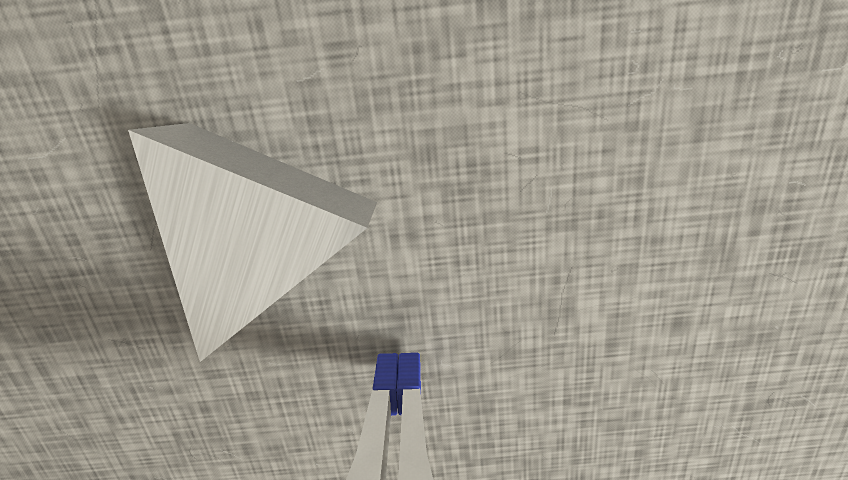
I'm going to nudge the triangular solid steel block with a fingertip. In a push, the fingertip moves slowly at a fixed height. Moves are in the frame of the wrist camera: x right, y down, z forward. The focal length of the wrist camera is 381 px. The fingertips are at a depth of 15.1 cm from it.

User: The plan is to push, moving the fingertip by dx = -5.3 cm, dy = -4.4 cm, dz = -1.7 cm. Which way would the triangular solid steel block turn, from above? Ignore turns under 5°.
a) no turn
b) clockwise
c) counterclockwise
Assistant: b
